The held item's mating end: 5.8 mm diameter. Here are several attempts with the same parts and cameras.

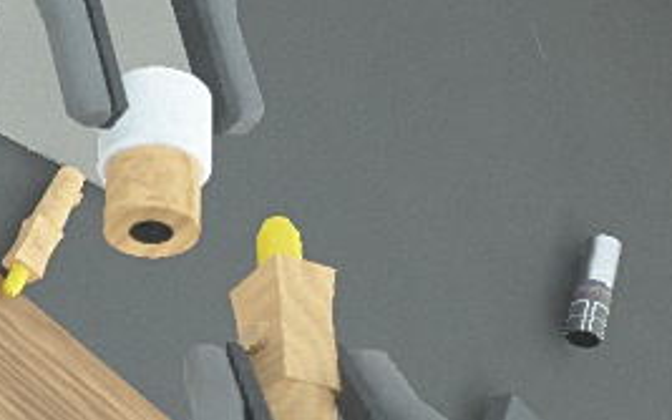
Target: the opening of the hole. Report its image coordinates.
[151, 232]

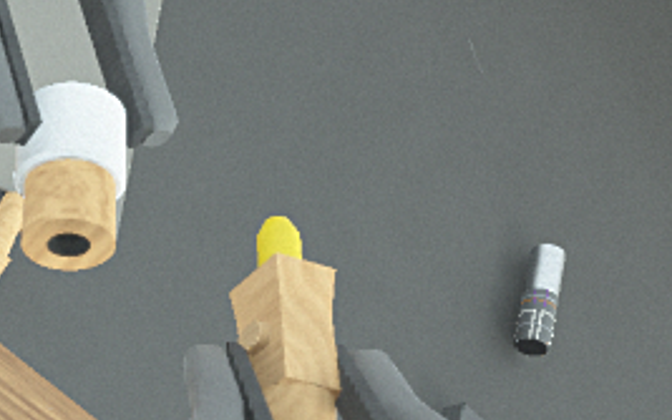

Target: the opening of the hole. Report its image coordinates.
[68, 245]

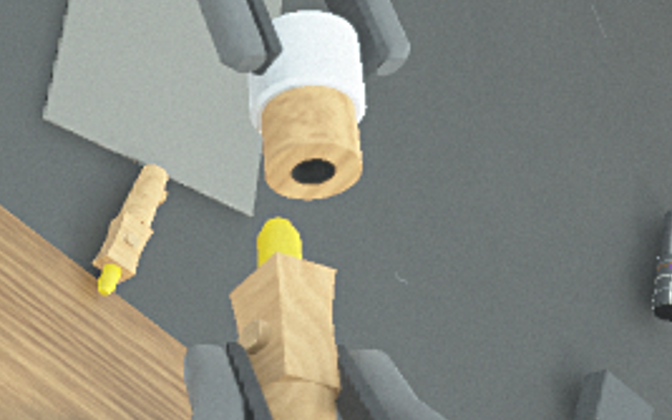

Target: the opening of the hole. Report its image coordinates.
[313, 172]

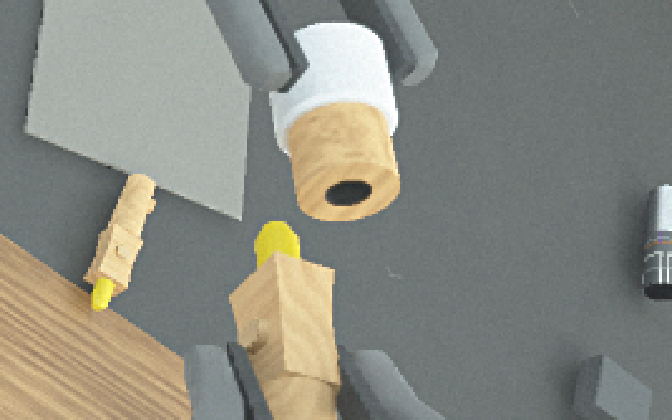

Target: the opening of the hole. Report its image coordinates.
[348, 193]

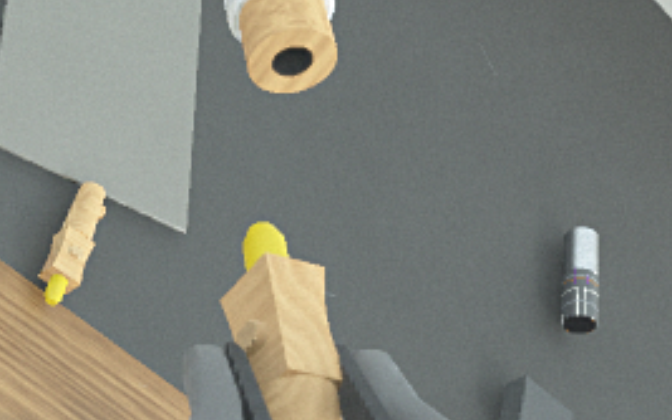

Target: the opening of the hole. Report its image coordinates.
[292, 61]

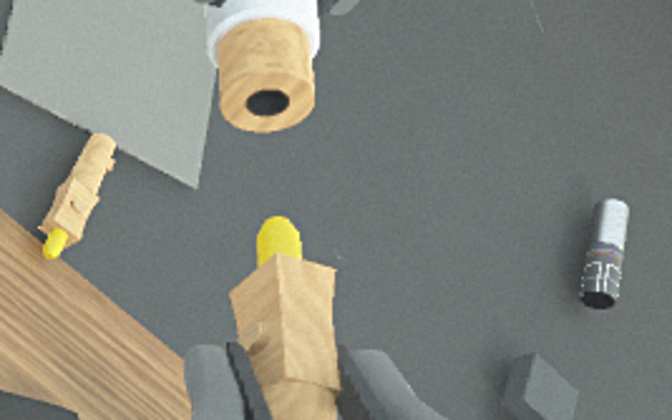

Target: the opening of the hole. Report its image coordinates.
[267, 103]

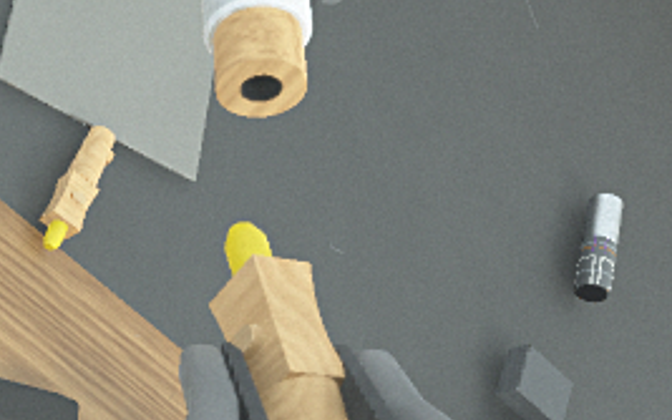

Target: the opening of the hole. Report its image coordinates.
[261, 88]

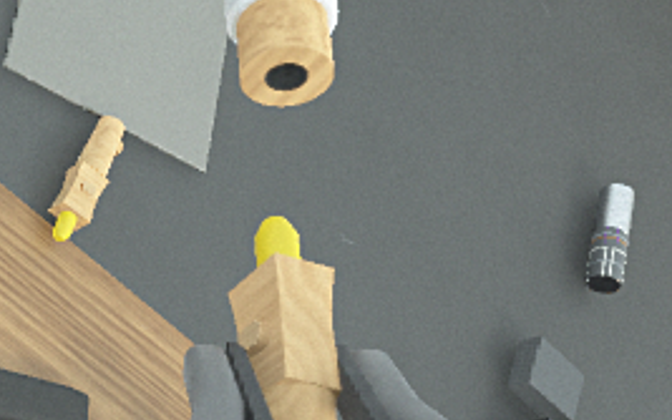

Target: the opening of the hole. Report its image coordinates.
[286, 77]
